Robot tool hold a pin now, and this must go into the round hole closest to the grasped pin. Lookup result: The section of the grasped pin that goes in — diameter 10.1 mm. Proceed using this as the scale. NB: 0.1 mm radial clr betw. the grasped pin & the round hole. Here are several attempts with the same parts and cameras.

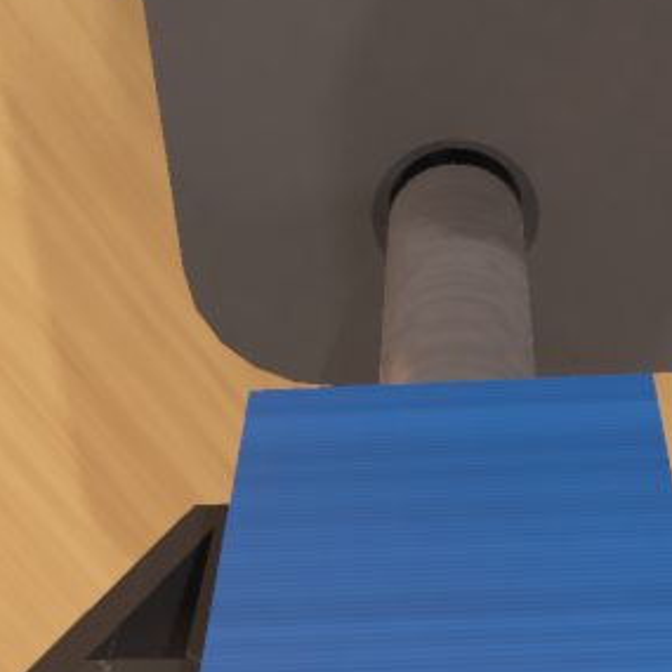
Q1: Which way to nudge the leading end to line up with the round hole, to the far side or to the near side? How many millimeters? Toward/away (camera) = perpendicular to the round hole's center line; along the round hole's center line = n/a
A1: 0 mm
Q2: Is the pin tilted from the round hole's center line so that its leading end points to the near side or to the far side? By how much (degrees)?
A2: 0.0 degrees
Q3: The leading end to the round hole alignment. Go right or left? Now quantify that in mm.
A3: 0 mm
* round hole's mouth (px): (455, 217)
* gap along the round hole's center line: 0 mm

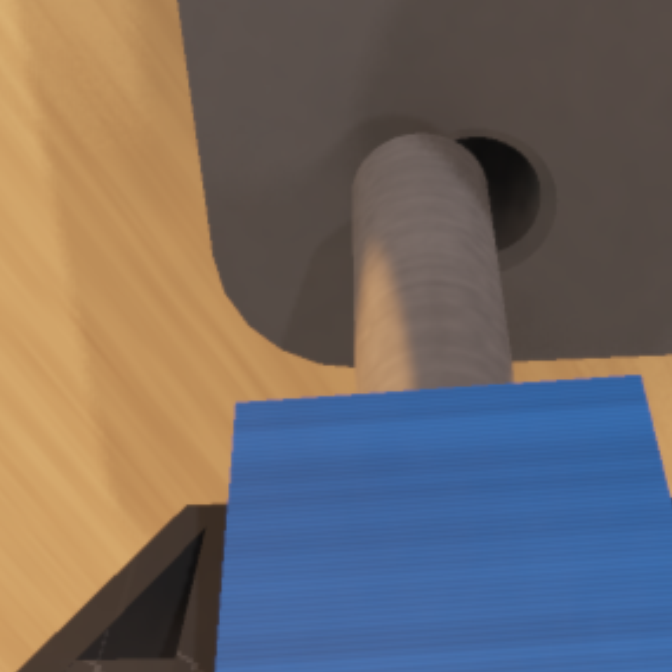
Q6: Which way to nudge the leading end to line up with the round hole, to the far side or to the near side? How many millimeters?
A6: far side, 4 mm
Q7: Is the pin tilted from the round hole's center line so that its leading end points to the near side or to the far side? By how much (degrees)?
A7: near side, 3.8 degrees
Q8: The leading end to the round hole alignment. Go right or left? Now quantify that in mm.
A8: right, 4 mm
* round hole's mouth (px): (476, 204)
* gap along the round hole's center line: 5 mm

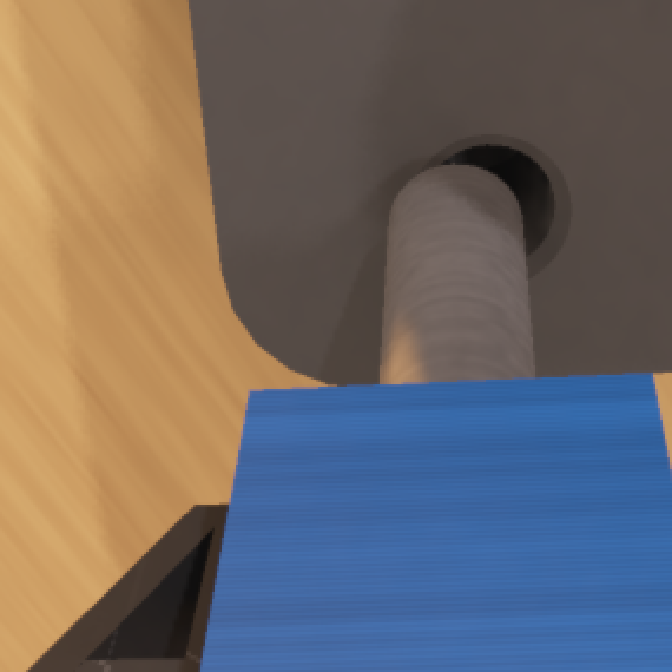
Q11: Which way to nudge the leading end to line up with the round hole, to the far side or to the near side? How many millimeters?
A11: far side, 1 mm
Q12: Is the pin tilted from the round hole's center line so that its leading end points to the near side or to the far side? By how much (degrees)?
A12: near side, 5.0 degrees
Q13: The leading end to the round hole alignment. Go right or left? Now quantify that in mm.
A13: right, 3 mm
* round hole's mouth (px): (489, 213)
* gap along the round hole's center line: 3 mm

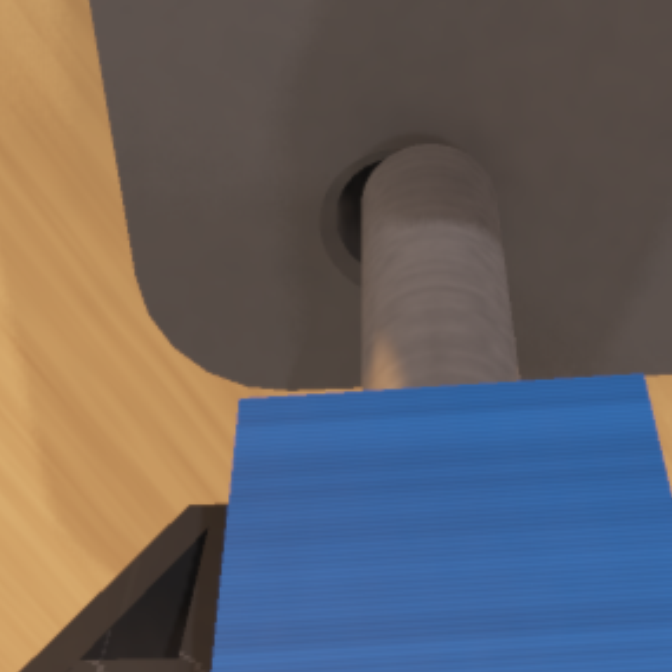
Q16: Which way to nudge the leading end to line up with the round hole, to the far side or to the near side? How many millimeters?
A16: far side, 3 mm
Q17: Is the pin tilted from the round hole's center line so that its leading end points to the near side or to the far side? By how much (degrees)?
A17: near side, 2.4 degrees
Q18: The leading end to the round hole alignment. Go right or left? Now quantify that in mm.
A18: left, 2 mm
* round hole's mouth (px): (401, 225)
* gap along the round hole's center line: 2 mm

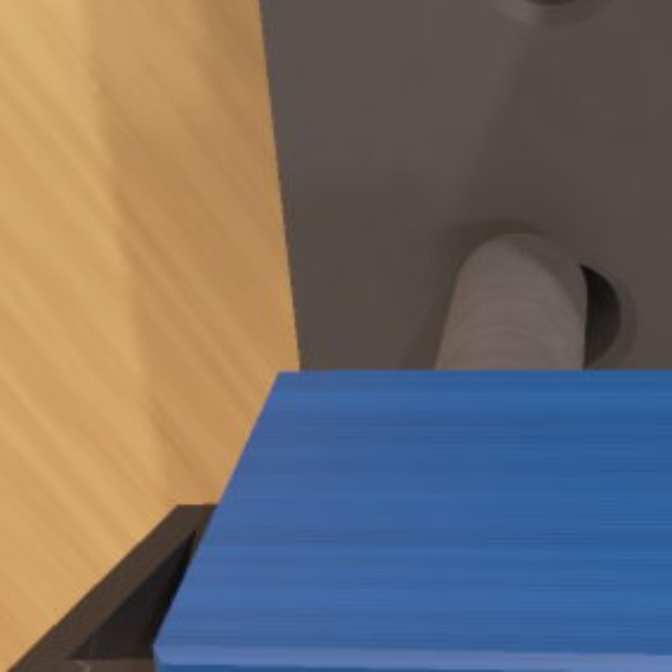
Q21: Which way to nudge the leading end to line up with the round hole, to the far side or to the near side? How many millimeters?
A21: far side, 6 mm
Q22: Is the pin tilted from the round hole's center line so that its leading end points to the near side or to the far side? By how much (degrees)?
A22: far side, 8.6 degrees
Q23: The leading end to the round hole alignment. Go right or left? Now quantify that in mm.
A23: right, 3 mm
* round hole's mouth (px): (558, 325)
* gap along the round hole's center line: 4 mm
